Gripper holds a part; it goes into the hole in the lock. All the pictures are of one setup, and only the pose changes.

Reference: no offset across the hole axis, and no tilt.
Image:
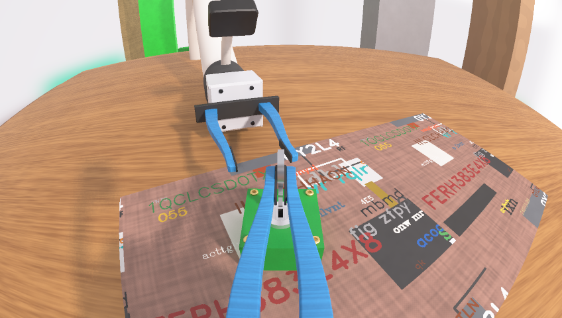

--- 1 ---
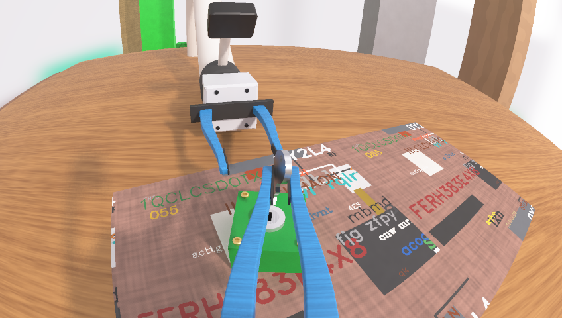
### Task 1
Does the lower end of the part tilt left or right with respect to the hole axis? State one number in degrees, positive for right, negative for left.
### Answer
-9.2

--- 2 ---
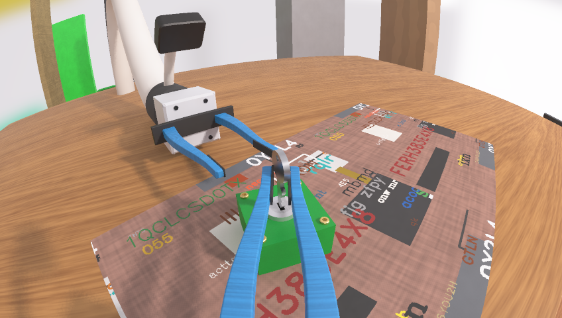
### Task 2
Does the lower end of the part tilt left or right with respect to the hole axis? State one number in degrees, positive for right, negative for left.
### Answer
0.2

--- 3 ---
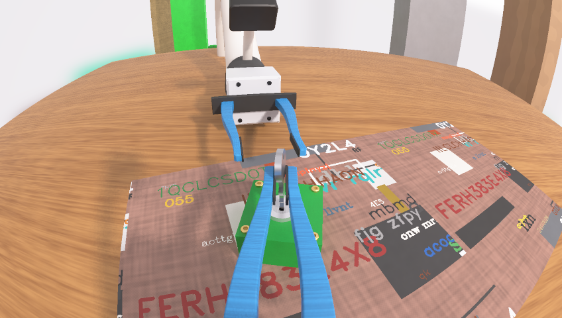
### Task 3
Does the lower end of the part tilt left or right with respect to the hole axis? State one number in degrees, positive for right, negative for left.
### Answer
2.7

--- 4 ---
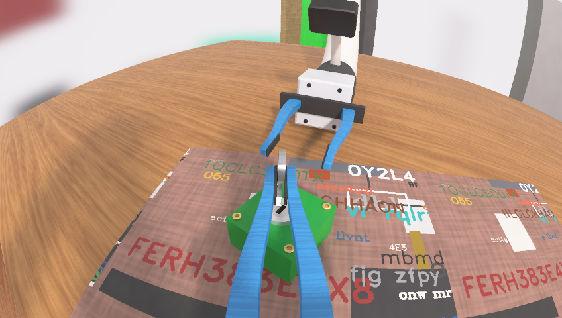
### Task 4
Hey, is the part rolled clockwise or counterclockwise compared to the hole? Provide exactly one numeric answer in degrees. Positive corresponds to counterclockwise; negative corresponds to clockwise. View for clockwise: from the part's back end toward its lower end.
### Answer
36.7
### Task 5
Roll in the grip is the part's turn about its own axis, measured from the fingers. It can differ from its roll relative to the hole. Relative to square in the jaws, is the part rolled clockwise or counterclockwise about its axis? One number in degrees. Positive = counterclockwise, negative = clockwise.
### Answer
0.0
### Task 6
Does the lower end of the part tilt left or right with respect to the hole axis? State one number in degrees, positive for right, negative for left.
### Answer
-2.6

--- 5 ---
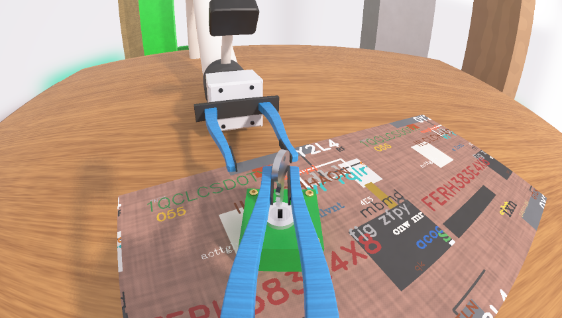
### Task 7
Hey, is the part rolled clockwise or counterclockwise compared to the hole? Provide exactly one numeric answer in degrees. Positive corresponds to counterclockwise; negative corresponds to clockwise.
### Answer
-20.8
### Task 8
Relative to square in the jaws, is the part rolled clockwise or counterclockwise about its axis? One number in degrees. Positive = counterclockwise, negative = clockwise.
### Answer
-20.8
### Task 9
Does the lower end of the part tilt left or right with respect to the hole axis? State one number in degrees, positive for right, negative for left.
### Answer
-1.3

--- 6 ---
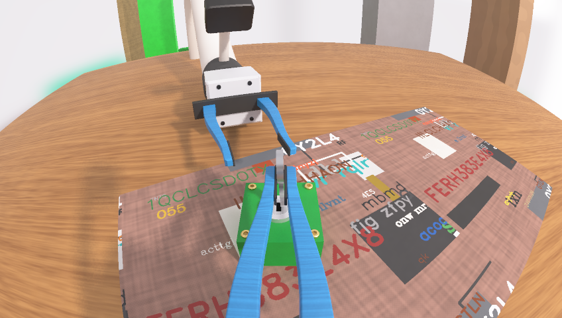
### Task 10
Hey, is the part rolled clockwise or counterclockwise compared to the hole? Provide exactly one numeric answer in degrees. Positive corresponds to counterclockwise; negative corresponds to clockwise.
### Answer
0.0
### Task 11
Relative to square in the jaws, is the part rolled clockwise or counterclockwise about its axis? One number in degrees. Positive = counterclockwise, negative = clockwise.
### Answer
0.0
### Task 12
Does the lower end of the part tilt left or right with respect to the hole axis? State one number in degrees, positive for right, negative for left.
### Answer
1.7

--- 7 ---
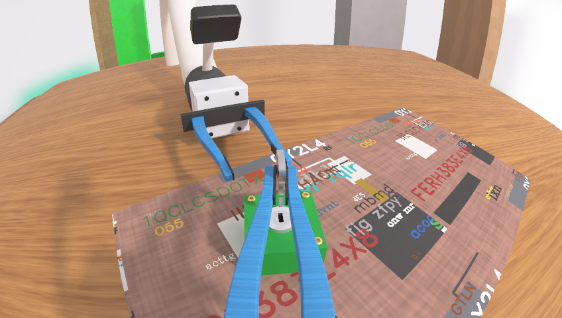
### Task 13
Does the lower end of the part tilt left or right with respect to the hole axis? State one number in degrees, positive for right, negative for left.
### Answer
0.3
